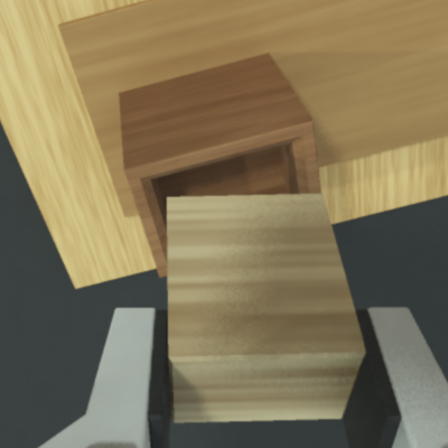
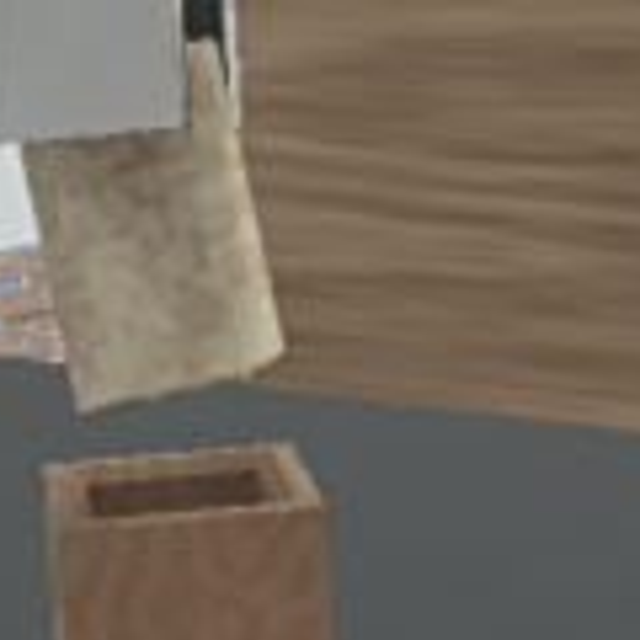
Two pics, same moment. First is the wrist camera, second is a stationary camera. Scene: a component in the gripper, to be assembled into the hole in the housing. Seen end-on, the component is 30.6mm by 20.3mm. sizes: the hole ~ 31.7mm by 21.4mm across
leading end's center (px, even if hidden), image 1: (241, 230)
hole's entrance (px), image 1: (231, 205)
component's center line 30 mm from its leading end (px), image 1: (257, 351)
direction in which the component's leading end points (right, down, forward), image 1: [-0.02, -0.72, 0.70]
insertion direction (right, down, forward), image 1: [-0.10, -0.58, 0.81]
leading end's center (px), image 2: (183, 384)
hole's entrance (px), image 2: (178, 484)
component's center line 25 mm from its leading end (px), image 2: (136, 174)
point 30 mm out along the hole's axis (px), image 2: (161, 230)
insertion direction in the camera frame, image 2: [0.09, 0.94, 0.33]
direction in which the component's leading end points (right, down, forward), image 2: [0.24, 0.95, 0.20]
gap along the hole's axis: 12 mm
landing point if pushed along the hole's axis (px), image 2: (190, 483)
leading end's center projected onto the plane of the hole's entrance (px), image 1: (231, 200)

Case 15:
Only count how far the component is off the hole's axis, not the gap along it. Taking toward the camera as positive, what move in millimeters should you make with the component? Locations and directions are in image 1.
-1 mm

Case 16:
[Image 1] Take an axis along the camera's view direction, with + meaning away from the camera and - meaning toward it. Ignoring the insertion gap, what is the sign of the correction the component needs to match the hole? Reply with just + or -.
+

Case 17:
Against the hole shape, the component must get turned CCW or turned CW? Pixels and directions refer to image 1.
CCW

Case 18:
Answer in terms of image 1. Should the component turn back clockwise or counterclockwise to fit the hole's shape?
counterclockwise

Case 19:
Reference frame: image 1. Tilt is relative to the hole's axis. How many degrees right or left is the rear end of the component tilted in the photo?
8° left.

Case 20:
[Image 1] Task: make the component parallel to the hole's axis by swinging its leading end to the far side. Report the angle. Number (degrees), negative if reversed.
8

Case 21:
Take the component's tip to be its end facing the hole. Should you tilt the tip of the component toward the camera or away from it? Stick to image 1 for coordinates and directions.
away

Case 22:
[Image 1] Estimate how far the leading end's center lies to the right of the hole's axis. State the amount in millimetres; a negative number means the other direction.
0

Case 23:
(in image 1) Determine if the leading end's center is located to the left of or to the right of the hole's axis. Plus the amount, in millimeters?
0 mm
